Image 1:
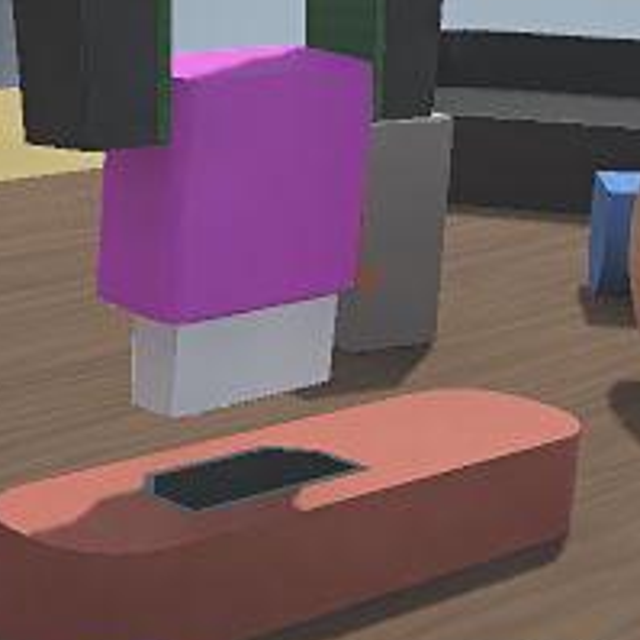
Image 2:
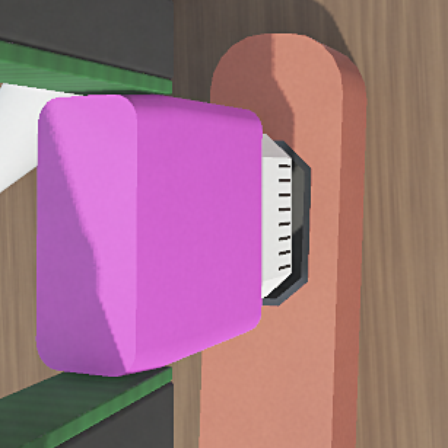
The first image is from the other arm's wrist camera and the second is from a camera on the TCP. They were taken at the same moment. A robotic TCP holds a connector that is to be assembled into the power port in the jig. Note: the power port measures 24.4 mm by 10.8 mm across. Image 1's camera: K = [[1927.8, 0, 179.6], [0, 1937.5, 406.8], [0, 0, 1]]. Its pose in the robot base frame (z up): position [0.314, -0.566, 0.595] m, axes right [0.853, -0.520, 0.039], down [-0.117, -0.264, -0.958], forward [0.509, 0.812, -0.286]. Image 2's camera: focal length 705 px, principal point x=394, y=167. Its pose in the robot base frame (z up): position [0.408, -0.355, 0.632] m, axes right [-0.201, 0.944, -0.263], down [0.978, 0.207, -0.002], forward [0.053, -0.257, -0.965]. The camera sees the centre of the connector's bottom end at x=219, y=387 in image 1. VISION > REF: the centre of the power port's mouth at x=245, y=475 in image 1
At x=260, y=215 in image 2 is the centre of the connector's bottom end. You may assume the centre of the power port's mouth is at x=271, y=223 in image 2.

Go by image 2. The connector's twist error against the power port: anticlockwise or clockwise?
The twist error is anticlockwise.
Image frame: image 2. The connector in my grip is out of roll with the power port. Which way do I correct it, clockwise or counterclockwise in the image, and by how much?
Clockwise, by 2°.
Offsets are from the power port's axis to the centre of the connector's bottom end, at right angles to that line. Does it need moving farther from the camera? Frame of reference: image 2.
Yes.
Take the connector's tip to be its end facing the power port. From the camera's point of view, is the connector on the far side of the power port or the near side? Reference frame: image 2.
The near side
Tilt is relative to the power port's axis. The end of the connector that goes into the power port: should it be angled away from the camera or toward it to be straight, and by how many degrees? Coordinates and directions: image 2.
Away from the camera, 3°
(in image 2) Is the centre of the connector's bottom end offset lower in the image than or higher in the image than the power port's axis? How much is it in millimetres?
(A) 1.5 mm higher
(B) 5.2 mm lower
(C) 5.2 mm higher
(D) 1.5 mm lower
A
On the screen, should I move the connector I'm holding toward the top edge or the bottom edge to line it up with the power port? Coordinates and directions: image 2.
bottom
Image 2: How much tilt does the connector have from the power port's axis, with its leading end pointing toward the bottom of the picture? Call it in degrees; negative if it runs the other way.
1
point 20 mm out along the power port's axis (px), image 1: x=254, y=296
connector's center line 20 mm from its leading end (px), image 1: x=234, y=206
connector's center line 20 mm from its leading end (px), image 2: x=177, y=224
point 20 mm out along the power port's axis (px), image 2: x=207, y=234
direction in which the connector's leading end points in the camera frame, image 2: [0.32, 0.01, 0.95]
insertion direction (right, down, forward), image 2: [0.26, 0.00, 0.96]
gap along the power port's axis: 9.6 mm
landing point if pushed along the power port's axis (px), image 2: x=287, y=211
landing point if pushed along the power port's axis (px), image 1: x=215, y=472
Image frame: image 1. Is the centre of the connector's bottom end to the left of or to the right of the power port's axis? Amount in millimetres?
left, 3.3 mm
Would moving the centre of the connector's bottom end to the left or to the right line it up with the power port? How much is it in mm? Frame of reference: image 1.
right, 3.3 mm
